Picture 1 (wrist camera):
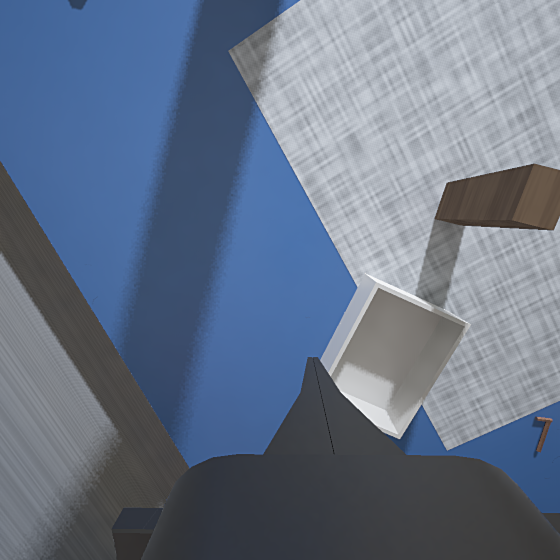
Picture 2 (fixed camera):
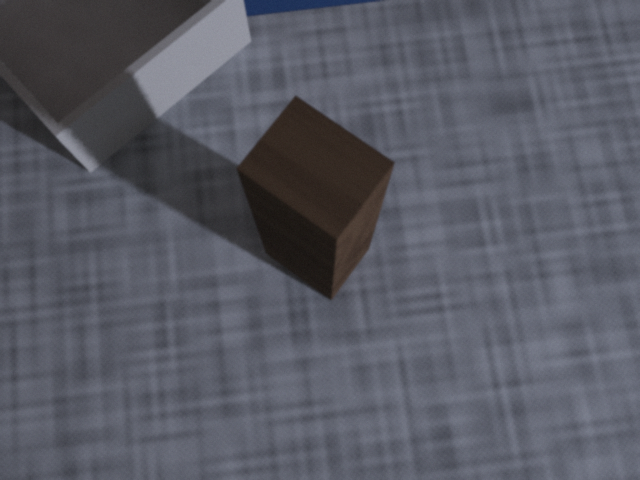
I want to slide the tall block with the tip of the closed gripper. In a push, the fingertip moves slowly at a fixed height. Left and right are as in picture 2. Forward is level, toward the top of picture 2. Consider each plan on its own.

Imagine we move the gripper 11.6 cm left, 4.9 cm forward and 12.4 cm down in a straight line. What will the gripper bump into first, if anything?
Nothing

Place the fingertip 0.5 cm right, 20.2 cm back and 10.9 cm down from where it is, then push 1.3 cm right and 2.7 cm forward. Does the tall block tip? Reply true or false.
true
